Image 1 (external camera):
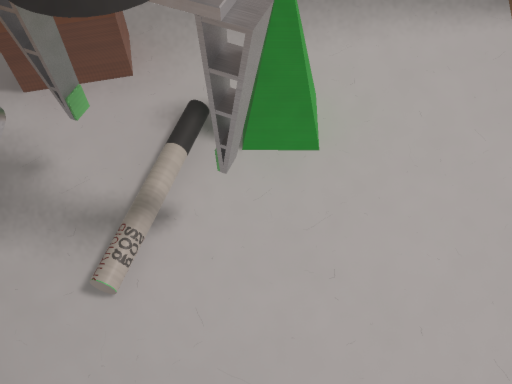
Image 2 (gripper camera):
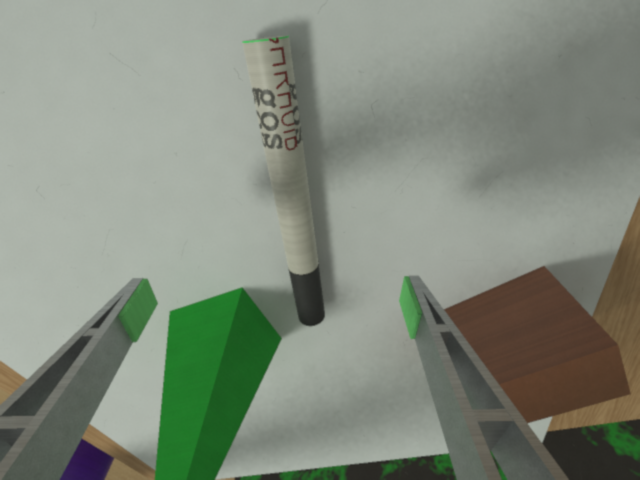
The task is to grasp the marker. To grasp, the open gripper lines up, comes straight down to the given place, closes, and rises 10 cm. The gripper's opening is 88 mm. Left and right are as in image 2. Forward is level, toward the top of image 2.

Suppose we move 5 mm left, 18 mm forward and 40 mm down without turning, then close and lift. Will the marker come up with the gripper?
No

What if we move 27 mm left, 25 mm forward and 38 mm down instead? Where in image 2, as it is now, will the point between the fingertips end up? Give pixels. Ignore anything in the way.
(215, 180)

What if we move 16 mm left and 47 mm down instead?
(253, 220)

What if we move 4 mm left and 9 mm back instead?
(267, 306)
